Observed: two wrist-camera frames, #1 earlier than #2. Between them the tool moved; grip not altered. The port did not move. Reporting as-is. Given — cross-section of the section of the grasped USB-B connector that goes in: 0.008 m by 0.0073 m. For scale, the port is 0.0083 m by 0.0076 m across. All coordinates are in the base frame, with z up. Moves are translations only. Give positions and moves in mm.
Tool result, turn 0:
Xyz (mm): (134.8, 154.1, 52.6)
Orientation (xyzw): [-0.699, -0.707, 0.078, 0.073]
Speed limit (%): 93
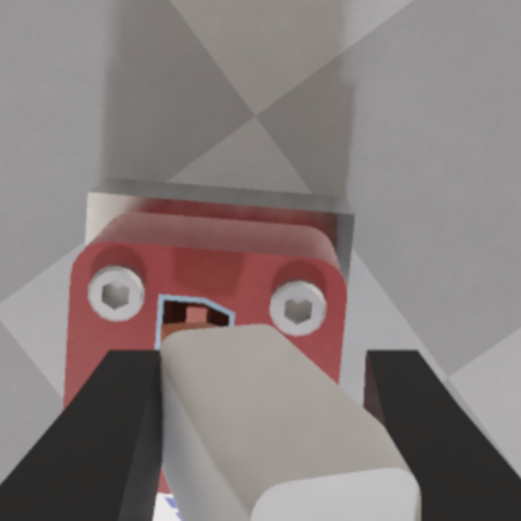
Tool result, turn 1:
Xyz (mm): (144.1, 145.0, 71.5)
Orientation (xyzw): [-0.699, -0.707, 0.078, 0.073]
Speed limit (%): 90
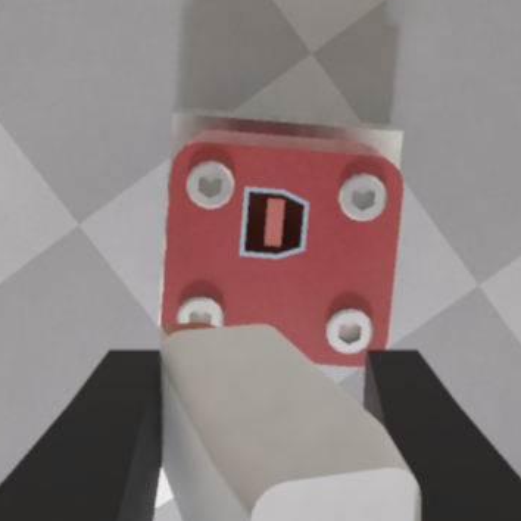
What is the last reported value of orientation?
[-0.699, -0.707, 0.078, 0.073]
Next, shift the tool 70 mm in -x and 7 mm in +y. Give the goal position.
(74.1, 152.0, 71.5)
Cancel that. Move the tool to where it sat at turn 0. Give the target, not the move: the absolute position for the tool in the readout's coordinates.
(134.8, 154.1, 52.6)
